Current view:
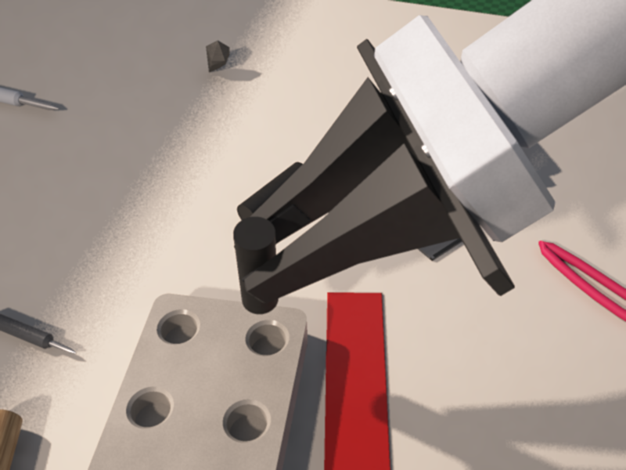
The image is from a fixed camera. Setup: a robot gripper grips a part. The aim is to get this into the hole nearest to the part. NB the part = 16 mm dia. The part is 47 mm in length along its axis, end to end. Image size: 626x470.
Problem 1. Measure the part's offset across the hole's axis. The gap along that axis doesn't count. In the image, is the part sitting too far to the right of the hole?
No
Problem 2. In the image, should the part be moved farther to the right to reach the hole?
Yes
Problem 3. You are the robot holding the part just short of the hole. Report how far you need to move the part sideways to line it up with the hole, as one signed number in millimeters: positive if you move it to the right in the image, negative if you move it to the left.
+1.0 mm
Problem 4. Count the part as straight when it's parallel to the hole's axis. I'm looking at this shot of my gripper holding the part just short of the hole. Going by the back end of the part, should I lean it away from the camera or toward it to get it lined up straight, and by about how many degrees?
Away from the camera, 6°
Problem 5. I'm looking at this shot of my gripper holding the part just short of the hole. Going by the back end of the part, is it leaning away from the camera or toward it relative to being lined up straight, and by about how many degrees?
Toward the camera, 6°
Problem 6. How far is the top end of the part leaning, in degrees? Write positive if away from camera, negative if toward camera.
-6°
